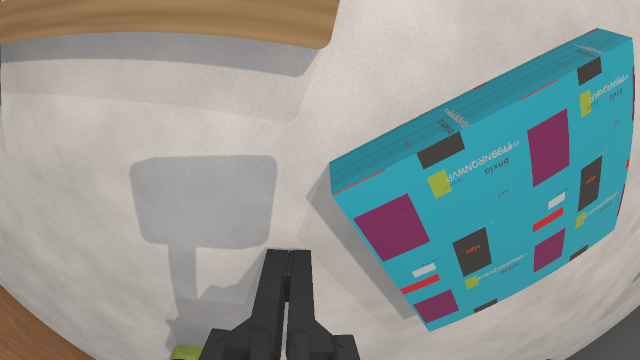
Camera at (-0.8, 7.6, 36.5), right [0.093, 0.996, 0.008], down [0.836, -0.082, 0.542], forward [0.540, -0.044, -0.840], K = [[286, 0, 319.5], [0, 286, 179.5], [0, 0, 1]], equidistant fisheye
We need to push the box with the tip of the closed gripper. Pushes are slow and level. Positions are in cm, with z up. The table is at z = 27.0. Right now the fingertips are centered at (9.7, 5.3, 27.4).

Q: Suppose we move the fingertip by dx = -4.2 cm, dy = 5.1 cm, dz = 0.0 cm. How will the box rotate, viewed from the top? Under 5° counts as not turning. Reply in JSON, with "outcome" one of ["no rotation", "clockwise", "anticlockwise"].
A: {"outcome": "clockwise"}
